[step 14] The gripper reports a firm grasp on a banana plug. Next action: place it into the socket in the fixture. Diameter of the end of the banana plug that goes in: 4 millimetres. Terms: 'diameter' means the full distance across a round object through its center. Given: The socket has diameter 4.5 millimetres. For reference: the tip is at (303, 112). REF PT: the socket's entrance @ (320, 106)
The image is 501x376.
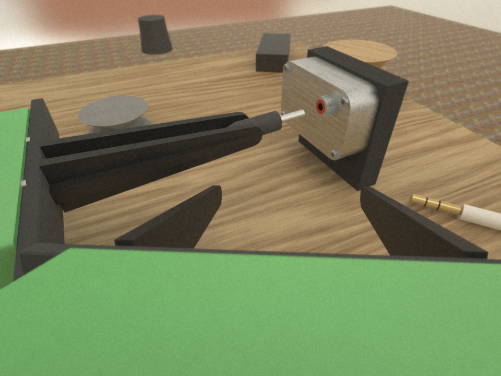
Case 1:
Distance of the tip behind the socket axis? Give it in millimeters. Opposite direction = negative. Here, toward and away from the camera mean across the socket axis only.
-1.4

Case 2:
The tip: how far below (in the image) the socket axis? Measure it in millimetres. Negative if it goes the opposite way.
0.8

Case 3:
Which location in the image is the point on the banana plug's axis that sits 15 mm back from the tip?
(281, 119)

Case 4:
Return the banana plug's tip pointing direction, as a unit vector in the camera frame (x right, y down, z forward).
[0.88, -0.33, 0.34]

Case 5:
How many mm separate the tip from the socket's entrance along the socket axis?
13.1 mm

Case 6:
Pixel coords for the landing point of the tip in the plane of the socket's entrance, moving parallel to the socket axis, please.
(322, 107)

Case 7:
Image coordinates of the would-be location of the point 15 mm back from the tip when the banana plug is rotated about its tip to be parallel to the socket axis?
(281, 118)

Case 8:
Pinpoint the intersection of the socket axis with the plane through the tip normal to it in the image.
(301, 111)
